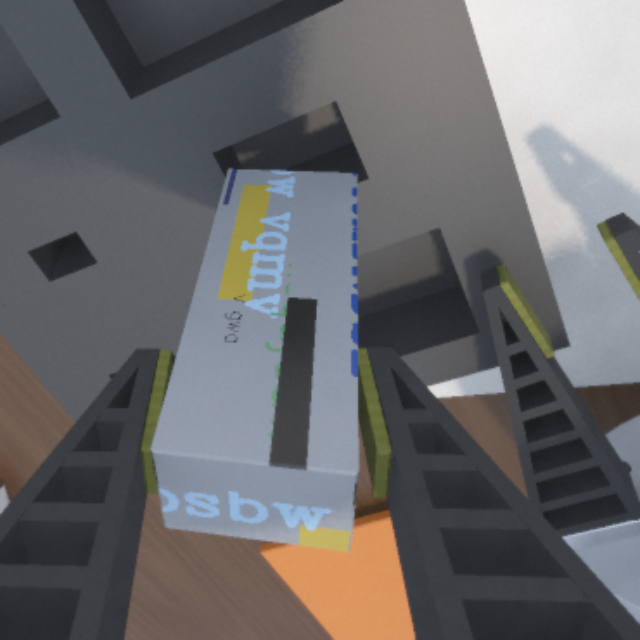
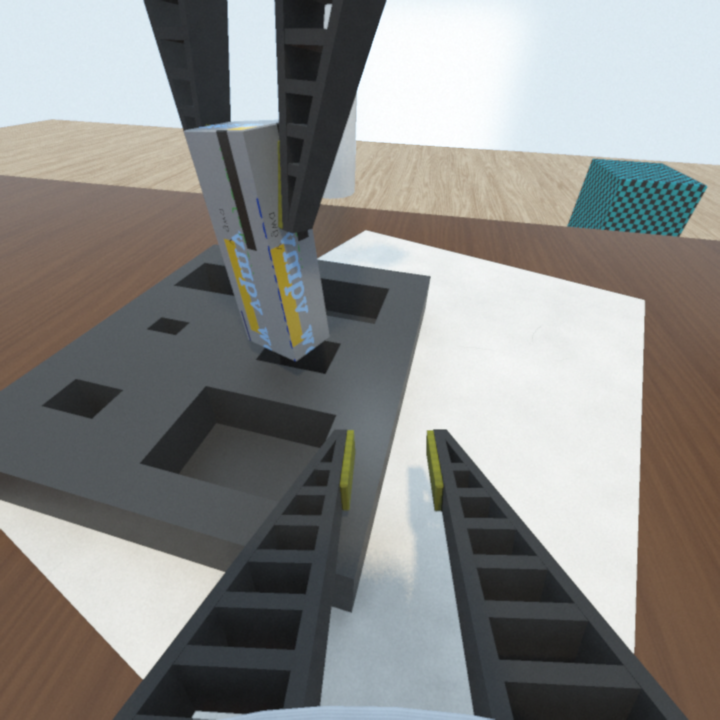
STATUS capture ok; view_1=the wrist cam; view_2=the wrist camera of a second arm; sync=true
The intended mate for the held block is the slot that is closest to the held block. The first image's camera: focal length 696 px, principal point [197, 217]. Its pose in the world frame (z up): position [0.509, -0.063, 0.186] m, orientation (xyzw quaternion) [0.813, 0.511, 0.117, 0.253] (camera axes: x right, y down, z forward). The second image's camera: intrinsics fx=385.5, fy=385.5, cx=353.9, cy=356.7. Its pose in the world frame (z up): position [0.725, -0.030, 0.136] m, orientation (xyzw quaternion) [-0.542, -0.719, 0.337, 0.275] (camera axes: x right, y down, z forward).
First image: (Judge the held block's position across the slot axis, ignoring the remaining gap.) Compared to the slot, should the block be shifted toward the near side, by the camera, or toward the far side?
Toward the near side, 6 mm.
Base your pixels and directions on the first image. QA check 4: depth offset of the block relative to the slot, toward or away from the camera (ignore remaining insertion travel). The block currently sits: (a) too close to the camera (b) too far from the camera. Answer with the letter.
b
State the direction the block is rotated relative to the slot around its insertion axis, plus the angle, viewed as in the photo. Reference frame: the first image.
clockwise, 23°
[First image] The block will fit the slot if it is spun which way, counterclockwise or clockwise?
counterclockwise
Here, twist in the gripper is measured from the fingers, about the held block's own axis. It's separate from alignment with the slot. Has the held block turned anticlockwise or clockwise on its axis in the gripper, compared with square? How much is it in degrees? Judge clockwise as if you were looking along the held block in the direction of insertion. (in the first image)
0°
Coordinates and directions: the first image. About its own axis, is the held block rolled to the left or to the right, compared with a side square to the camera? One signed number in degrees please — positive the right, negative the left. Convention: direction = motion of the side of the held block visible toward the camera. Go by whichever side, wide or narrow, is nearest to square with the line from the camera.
-6
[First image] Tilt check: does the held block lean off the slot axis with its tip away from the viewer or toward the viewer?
toward
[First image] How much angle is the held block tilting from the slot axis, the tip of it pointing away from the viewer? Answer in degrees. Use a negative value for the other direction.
-3
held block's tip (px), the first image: [291, 205]
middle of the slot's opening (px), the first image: [290, 165]
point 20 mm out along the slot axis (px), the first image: [294, 205]
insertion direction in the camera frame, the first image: [0.07, -0.53, 0.84]
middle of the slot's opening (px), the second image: [299, 351]
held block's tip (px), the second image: [288, 338]
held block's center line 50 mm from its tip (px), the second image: [262, 227]
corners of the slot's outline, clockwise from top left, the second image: [277, 331], [341, 343], [325, 374], [255, 359]
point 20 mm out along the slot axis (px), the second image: [297, 315]
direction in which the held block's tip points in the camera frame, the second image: [0.09, 0.80, 0.60]
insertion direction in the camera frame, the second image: [-0.03, 0.78, 0.62]
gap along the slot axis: 10 mm
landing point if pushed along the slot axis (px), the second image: [290, 357]
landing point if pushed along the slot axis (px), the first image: [289, 185]
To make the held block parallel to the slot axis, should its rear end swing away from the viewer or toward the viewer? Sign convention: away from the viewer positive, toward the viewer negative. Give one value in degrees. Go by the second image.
-3
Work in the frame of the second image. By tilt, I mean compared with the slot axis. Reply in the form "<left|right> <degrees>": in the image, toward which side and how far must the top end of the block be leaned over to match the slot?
right 7
